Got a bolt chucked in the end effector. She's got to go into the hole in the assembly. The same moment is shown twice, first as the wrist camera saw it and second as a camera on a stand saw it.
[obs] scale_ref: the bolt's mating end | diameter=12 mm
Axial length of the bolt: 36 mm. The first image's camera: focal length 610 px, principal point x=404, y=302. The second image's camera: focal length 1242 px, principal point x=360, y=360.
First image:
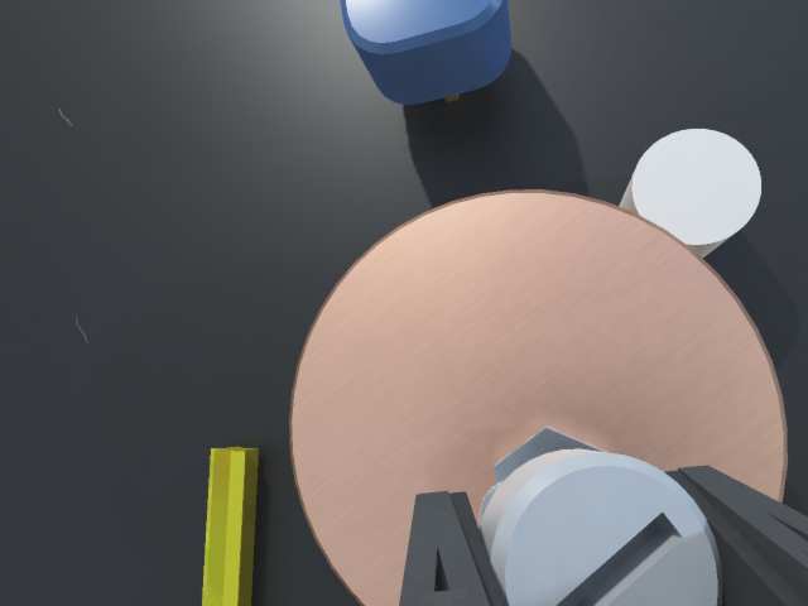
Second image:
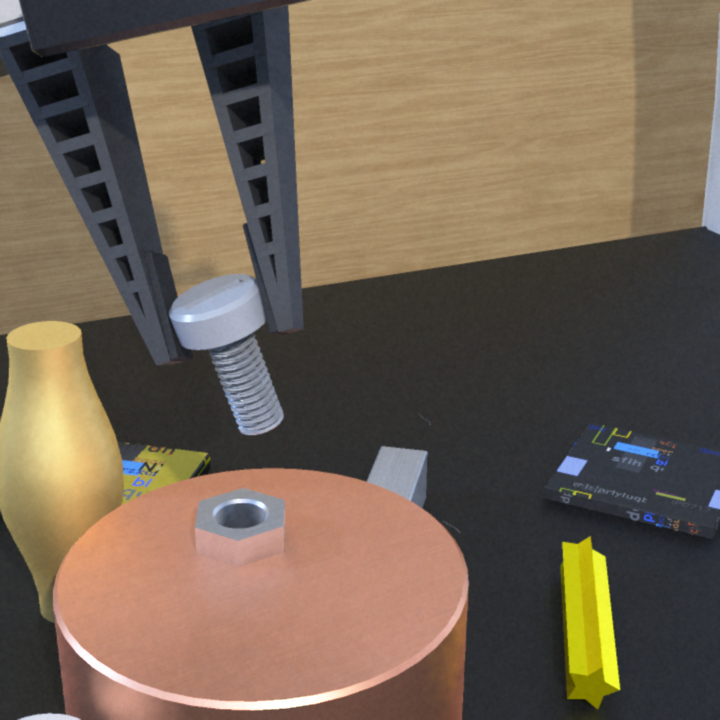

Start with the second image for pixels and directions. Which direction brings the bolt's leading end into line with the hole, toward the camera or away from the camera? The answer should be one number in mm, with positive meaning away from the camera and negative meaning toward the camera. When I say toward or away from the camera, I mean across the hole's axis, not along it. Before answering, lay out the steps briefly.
Tip at x=262, y=422, hole at x=240, y=513
Gap along the axis ≈ 27.5 mm
Pushed straight in, it lands at x=265, y=517
Its miss has a component of 5.4 px toward the camera
Scale that way ≈ 2.05 px/mm
Offset = 5.4 / 2.05 = 2.6 mm
Final answer: 2.6
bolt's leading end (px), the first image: x=516, y=517
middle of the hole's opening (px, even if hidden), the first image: x=556, y=495
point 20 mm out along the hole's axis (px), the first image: x=559, y=518
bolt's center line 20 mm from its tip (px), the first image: x=557, y=543
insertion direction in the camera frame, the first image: [0.22, 0.12, 0.97]
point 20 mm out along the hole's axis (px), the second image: x=237, y=445
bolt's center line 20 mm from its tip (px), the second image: x=235, y=353
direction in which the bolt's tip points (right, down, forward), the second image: [0.28, 0.86, 0.43]
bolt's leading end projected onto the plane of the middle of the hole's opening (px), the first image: x=521, y=486
